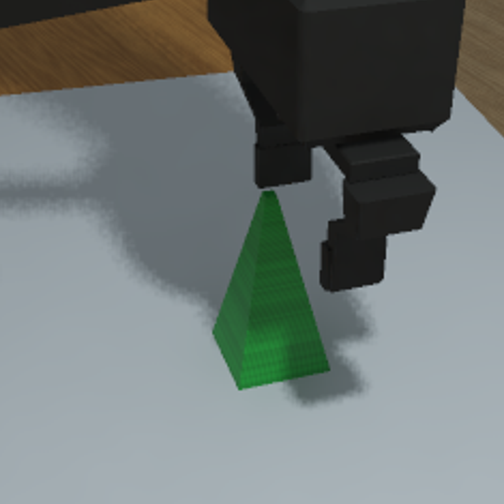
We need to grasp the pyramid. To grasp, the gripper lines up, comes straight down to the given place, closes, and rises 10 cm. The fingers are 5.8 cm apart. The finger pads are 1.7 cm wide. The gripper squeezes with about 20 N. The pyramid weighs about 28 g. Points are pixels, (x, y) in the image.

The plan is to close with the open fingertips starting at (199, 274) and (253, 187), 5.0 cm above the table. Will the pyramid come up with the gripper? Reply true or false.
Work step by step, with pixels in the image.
Way in: clear.
The fingers overlap it by 0.3 cm from their tips.
They meet a corner or a slope.
That's too steep for friction to hold.
Answer: false
